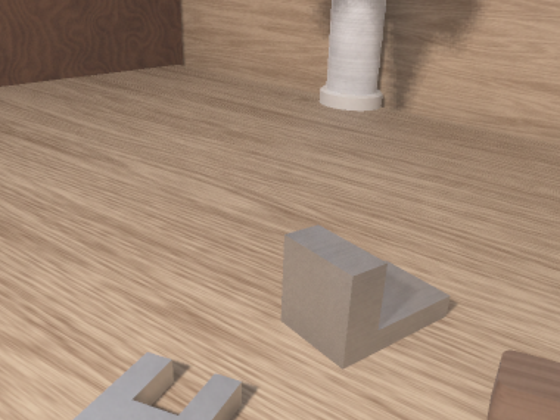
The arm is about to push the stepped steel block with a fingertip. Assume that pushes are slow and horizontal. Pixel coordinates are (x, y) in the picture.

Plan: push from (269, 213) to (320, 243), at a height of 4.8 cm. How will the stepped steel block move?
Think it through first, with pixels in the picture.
In the picture, it goes mostly right.
The center of mass is at (352, 297). Projected to the push's height, it's at (357, 249).
The push's line passes below the center of mass.
Pushing right, below the center of mass, turns it counterclockwise.
Answer: It slides, and turns counterclockwise by about 10° (seen from above).
